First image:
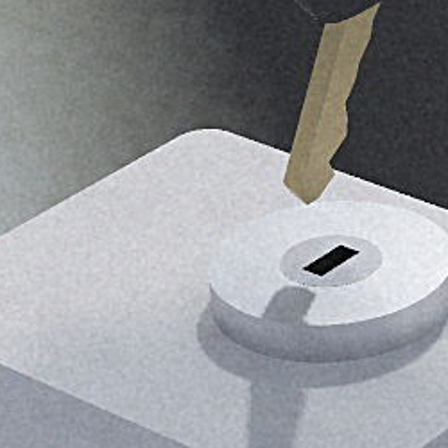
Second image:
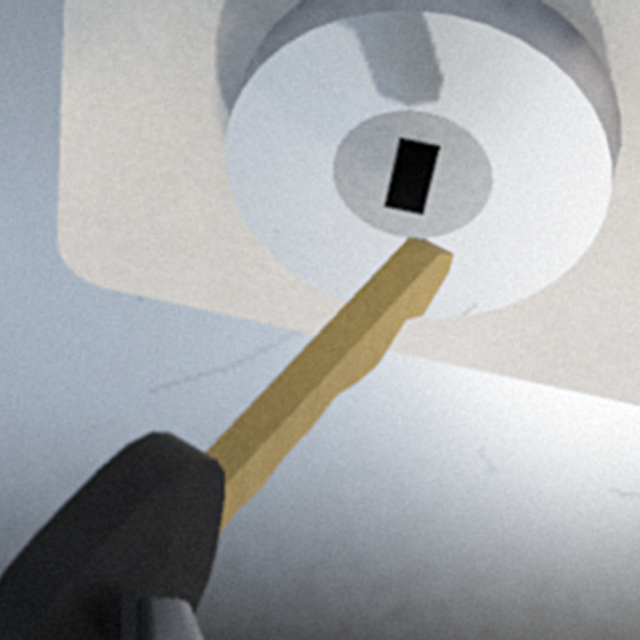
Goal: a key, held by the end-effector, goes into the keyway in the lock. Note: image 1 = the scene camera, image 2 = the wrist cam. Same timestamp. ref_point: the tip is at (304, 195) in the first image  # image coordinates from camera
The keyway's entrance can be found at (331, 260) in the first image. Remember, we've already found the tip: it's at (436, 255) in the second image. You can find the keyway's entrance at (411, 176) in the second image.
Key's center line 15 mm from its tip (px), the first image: (329, 105)
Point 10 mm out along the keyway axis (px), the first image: (324, 190)
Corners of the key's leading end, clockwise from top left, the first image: (290, 192), (301, 186), (318, 198), (307, 205)
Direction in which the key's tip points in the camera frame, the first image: [-0.25, 0.68, 0.69]
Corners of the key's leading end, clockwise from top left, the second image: (423, 237), (454, 253), (449, 272), (418, 257)
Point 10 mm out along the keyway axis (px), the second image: (387, 262)
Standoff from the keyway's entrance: 8 mm
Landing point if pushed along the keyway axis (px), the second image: (455, 185)
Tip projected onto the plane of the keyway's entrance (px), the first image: (309, 253)

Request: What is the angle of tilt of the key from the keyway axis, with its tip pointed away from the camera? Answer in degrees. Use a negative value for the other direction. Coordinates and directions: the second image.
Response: -1

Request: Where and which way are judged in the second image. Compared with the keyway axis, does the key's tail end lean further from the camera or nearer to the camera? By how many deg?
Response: 1° further

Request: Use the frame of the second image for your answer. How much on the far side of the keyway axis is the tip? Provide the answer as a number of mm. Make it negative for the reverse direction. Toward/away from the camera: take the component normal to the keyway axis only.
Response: 0

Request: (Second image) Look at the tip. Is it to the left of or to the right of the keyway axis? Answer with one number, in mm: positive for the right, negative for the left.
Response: +3

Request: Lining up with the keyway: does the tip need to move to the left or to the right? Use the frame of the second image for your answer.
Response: Left

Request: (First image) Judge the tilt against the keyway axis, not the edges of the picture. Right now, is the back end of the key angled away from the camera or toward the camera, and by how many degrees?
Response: Toward the camera, 15 degrees
